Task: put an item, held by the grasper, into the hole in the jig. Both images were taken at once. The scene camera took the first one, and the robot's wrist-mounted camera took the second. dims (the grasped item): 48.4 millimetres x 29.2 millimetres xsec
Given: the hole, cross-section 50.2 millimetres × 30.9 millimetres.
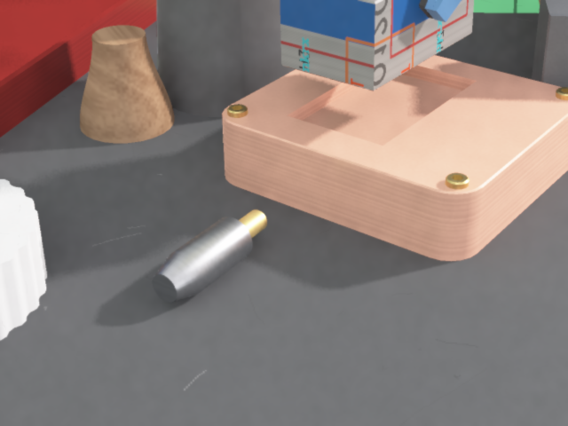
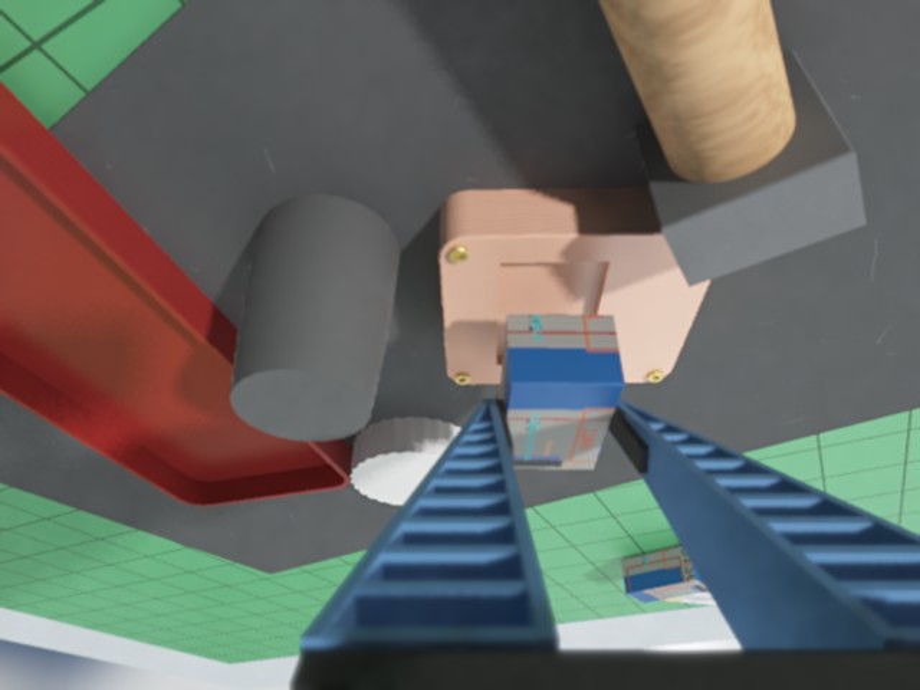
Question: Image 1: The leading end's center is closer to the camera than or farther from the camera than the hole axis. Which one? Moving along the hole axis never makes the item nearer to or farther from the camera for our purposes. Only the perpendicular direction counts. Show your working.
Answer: Image 1: leading end at (379, 49), hole at (384, 97)
Image 2: leading end at (550, 364), hole at (547, 318)
Let g be the gap along the axis, d the offset away from image 1's camera, and s the offset to the right in image 1
s ≈ -1.9 mm
In image 1 it looks 12.9 mm out along the axis: 0.91 g + 0.42 d = 12.9
In image 2 it looks 13.9 mm out along the axis: 0.78 g - 0.58 d - 0.24 s = 13.9
Solving: g = 15.3 mm, d = -2.5 mm
=> closer
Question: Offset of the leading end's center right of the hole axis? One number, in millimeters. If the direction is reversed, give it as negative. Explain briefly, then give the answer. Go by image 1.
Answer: Leading end at (379, 49), hole at (384, 97)
Gap along the axis ≈ 15.3 mm
Pushed straight in, it lands at (377, 101)
Its miss has a component of 6.7 px left
Scale that way ≈ 3.59 px/mm
Offset = 6.7 / 3.59 = 1.9 mm
=> -1.9
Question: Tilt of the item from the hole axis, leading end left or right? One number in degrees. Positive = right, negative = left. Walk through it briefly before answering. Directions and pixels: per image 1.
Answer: Leading end at (379, 49)
10 mm back along its center line: (380, 14)
If it were straight, that would be at (380, 14)
The difference has a component of 0.4 px left
At about 3.77 px/mm, that's 0.4 / 3.77 = 0.1 mm
Its back end leans asin(0.1 / 10) = 1° that way, so its leading end points right
=> 1
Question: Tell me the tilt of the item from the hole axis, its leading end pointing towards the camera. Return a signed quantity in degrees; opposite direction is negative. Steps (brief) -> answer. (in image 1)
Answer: Leading end at (379, 49)
10 mm back along its center line: (380, 14)
If it were straight, that would be at (380, 14)
The difference has a component of 0.1 px farther from the camera
At about 1.32 px/mm, that's 0.1 / 1.32 = 0.1 mm
Its back end leans asin(0.1 / 10) = 1° that way, so its leading end points closer to the camera
=> 1
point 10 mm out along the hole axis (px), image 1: (385, 64)
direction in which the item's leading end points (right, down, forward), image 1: [0.03, 0.86, 0.50]
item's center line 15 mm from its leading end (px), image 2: (553, 406)
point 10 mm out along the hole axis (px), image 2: (550, 343)
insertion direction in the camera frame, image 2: [0.00, -0.80, 0.60]
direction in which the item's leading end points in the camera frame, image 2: [0.01, -0.80, 0.60]
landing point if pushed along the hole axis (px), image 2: (545, 325)
